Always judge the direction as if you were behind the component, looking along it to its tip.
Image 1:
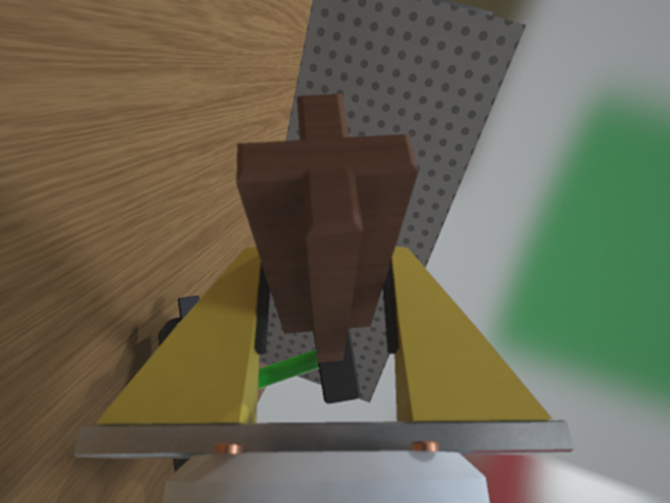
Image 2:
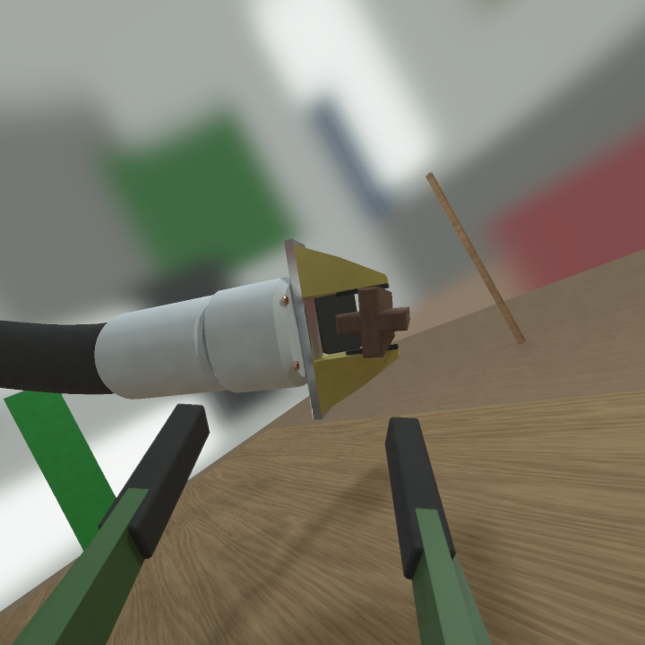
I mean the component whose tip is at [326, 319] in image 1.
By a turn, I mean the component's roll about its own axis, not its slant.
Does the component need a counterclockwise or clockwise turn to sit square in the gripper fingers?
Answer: clockwise
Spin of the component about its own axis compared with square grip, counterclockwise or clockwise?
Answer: counterclockwise
